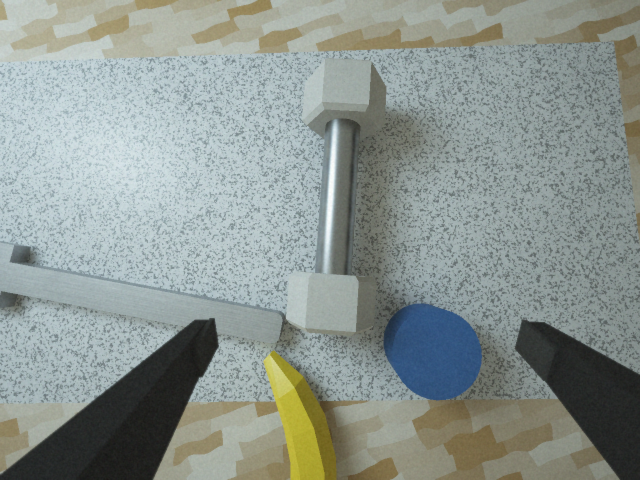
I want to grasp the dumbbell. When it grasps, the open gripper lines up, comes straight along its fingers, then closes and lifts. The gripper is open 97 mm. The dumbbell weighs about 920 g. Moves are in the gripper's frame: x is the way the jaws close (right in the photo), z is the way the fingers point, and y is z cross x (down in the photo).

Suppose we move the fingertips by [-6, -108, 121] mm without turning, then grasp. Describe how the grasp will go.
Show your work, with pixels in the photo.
Open fingertips: [256, 52] and [420, 49]
Their height above the table: 56 mm
Way in: clear.
Between the pads: nothing. They close 5 mm short of it.
Answer: The fingers miss it, and close on air.

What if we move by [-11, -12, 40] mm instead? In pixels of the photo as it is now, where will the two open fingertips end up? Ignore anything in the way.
[220, 252] and [440, 252]

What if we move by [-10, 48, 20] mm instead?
[223, 394] and [442, 397]

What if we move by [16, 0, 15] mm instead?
[273, 307] and [536, 308]

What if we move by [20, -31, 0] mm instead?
[272, 243] and [612, 244]

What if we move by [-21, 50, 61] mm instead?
[229, 337] and [397, 339]

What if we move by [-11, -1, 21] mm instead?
[208, 297] and [455, 298]

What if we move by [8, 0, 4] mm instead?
[243, 325] and [533, 327]

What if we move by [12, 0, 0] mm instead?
[253, 331] and [555, 333]
